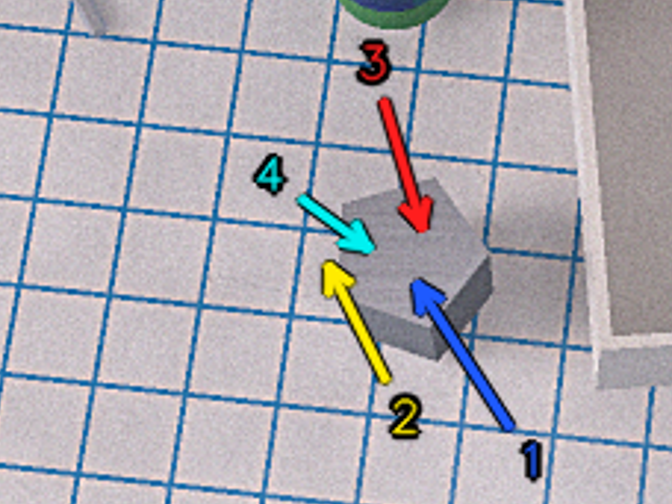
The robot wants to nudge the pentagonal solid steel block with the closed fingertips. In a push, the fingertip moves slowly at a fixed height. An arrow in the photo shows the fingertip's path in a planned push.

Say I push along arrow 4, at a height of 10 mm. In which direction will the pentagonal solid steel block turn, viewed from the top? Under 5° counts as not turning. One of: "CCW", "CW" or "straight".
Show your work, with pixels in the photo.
The push goes from (302, 199) to (367, 247).
In the photo, it goes mostly right.
The center of mass is at (411, 271). Projected to the push's height, it's at (414, 281).
The push's line passes through the center of mass.
Pushing right, through the center of mass, slides it with almost no turn.
Answer: straight
